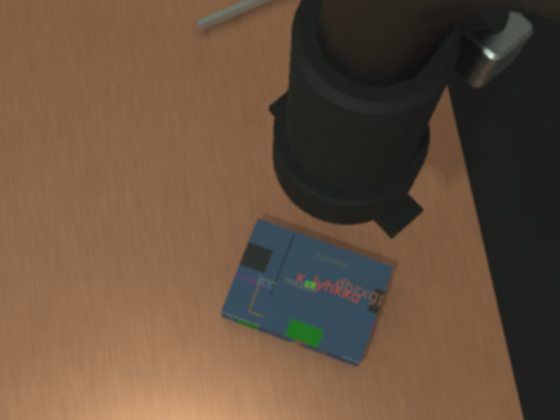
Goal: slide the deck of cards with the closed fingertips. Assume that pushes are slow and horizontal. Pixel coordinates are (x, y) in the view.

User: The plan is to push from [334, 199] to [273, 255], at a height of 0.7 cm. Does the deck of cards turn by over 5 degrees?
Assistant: Yes.
